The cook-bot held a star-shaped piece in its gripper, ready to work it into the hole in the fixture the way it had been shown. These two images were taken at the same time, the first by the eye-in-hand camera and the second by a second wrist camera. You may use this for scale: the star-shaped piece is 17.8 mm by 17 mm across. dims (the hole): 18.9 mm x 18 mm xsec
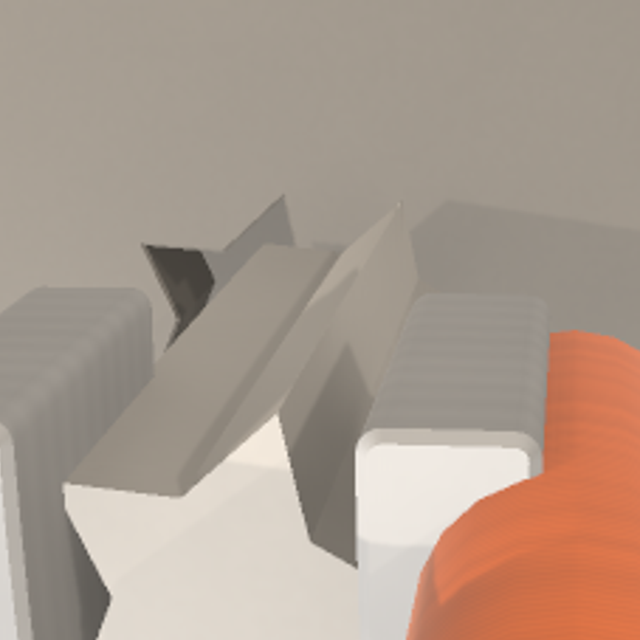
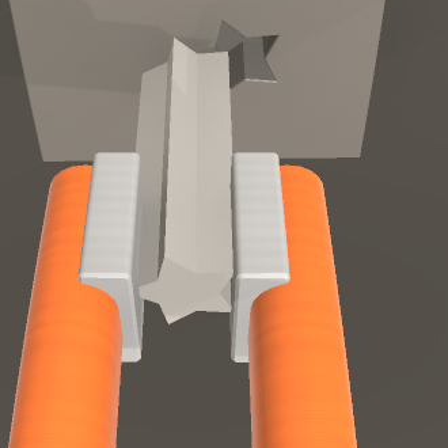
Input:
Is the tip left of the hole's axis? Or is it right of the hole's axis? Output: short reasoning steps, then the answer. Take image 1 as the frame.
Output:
Tip at (363, 316), hole at (247, 318)
Gap along the axis ≈ 3.1 mm
Pushed straight in, it lands at (368, 306)
Its miss has a component of 121.5 px right
Scale that way ≈ 12.61 px/mm
Offset = 121.5 / 12.61 = 9.6 mm
So: Right

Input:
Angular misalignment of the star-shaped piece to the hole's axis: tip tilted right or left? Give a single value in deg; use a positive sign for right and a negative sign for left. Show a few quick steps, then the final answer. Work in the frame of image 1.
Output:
Tip at (363, 316)
50 mm back along its center line: (233, 577)
If it were straight, that would be at (233, 577)
The difference has a component of 0.0 px right
At about 20.78 px/mm, that's 0.0 / 20.78 = 0.0 mm
Its rear end leans asin(0.0 / 50) = 0° that way
So: 0

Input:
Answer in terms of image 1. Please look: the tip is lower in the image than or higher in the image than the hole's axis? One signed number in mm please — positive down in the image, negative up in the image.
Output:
-0.6

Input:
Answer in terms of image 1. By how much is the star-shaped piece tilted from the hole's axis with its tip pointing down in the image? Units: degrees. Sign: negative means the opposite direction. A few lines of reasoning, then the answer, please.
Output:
Tip at (363, 316)
50 mm back along its center line: (233, 577)
If it were straight, that would be at (233, 577)
The difference has a component of 0.0 px up in the image
At about 19.98 px/mm, that's 0.0 / 19.98 = 0.0 mm
Its rear end leans asin(0.0 / 50) = 0° that way
So: 0
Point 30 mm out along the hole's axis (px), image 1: (154, 439)
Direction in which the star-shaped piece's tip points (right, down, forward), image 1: [-0.07, -0.34, 0.94]
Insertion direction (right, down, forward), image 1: [-0.07, -0.34, 0.94]
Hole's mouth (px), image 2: (237, 59)
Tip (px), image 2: (189, 73)
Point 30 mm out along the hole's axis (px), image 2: (243, 165)
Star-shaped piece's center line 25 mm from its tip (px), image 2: (187, 162)
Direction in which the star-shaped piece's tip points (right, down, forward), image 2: [0.00, -0.71, 0.70]
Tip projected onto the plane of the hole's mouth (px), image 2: (189, 63)
